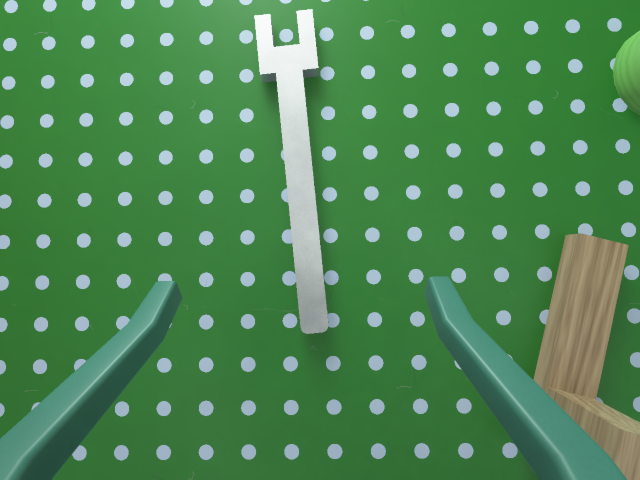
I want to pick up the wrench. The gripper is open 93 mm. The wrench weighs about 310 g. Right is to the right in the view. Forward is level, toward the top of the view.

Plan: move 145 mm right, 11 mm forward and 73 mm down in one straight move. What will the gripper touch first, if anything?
Nothing

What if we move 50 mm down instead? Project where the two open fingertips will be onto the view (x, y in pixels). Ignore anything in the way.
(220, 282) and (398, 279)

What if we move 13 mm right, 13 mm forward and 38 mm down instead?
(238, 257) and (429, 253)

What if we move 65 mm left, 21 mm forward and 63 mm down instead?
(115, 243) and (278, 240)

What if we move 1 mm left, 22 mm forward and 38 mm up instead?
(118, 220) and (459, 214)
